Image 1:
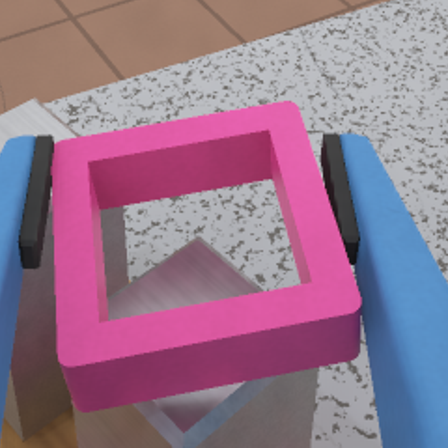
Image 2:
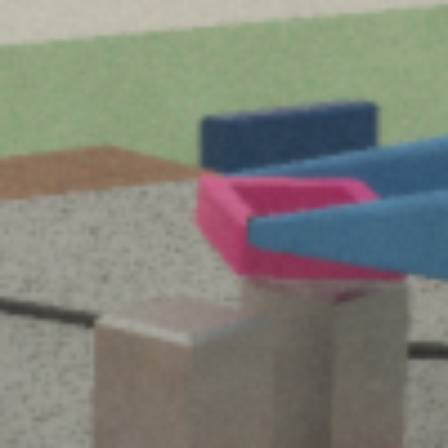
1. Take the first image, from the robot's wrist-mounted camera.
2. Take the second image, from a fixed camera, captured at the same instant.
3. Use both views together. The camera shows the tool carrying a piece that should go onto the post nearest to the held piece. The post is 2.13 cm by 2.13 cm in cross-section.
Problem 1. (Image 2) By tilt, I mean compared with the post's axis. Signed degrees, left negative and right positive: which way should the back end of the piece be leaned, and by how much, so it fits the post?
-6°
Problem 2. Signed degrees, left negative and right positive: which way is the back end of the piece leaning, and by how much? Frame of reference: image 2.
+6°
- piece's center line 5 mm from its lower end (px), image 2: (301, 224)
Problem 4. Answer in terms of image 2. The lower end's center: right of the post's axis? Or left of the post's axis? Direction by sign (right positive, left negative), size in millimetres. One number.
-5.0
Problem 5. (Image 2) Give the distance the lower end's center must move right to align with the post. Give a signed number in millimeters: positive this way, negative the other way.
5.0
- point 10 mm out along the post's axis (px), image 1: (190, 267)
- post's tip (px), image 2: (325, 276)
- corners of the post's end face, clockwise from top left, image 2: (250, 276), (316, 259), (400, 276), (334, 294)
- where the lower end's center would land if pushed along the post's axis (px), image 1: (199, 292)
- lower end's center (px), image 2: (297, 251)
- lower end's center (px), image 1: (199, 266)
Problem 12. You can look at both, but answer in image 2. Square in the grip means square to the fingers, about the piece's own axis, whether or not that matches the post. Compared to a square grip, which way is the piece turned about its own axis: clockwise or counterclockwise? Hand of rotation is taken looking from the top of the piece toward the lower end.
counterclockwise
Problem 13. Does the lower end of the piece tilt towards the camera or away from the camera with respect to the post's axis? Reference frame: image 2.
away
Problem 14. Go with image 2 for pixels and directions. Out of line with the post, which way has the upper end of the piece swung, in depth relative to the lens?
Toward the lens
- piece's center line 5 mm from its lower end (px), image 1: (195, 239)
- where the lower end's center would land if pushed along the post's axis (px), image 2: (297, 275)
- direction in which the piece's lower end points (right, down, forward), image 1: [0.09, 0.78, 0.62]
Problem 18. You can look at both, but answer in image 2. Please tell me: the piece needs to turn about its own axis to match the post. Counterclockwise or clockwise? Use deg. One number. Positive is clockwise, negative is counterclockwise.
-34
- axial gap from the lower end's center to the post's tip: 4.5 mm
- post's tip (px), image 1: (191, 326)
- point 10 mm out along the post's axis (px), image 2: (327, 221)
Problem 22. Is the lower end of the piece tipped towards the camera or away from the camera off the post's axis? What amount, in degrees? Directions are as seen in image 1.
away, 5 deg
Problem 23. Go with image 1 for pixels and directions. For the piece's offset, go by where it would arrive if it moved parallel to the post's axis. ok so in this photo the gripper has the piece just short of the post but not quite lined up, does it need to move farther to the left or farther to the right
farther to the left
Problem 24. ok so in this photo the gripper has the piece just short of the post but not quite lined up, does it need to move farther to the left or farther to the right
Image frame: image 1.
farther to the left
